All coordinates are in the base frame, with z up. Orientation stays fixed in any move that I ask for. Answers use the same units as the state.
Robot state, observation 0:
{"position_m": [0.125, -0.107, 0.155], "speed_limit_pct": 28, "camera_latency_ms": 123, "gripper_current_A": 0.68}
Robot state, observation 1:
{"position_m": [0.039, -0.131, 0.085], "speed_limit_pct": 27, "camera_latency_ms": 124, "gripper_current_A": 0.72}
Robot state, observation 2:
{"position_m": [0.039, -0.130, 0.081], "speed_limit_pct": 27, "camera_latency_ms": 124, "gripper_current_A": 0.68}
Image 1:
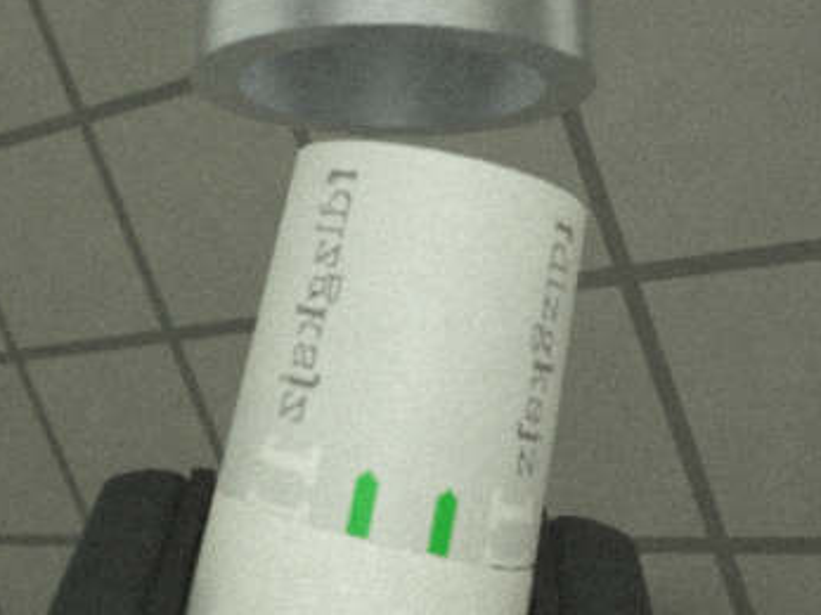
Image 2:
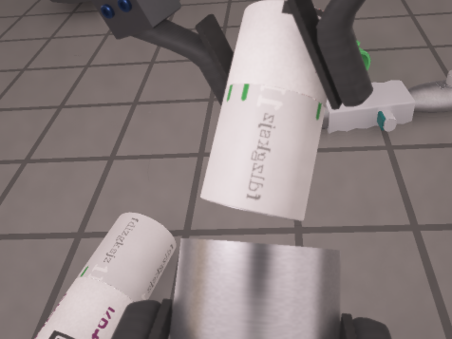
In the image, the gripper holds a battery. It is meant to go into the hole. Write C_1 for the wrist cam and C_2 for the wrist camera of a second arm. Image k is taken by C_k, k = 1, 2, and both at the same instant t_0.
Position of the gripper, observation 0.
[0.125, -0.107, 0.155]
